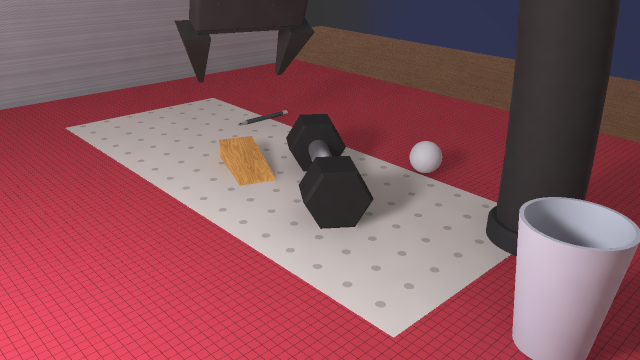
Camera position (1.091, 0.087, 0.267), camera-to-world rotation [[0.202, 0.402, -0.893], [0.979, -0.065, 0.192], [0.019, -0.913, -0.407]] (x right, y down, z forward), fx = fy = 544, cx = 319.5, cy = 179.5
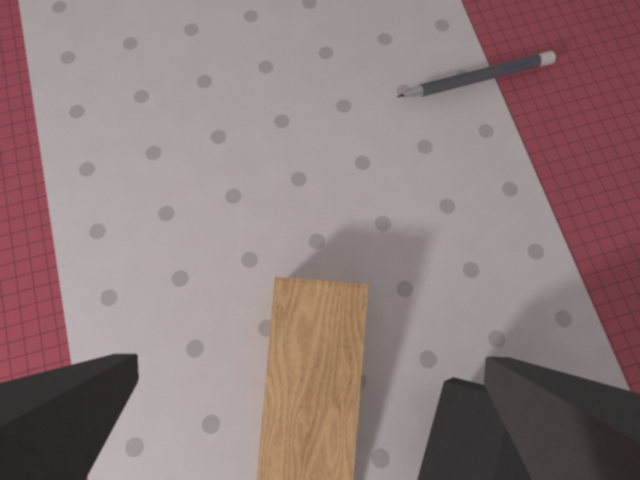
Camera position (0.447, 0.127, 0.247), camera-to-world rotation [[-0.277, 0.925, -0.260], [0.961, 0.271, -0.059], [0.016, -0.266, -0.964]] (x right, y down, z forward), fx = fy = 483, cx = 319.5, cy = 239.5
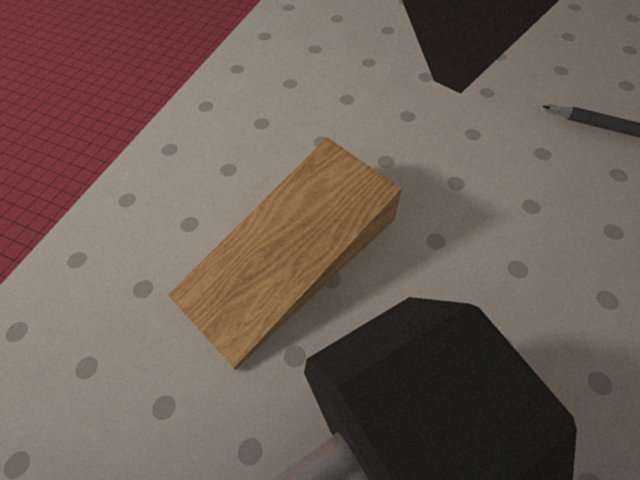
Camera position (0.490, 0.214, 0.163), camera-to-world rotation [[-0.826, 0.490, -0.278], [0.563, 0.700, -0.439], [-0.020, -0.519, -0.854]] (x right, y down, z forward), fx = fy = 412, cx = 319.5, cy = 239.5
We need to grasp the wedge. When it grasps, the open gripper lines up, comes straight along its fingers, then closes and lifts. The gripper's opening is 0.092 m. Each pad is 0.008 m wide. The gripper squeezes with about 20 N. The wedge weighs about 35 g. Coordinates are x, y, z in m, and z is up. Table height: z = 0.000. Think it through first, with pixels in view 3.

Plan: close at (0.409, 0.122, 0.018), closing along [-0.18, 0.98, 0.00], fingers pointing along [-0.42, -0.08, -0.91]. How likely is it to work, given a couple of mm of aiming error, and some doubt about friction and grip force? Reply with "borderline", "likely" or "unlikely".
Open fingertips: (290, 126) and (442, 237)
Their height above the table: 0.018 m
Way in: clear.
The fingers overlap it by 0.006 m from their tips.
Width at the pads: 0.043 m
Once gripped, the pads press on it head-on.
Weight: about 35 g
Center of mass: (307, 230)
The pads can hold that.
Answer: likely
